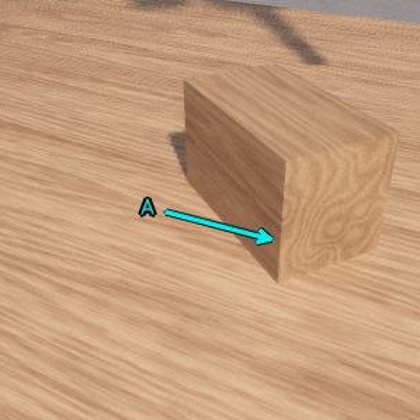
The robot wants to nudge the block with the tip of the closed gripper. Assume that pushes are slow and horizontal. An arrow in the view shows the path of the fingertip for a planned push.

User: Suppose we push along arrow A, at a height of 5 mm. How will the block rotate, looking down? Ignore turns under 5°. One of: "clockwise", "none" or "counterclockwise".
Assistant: counterclockwise
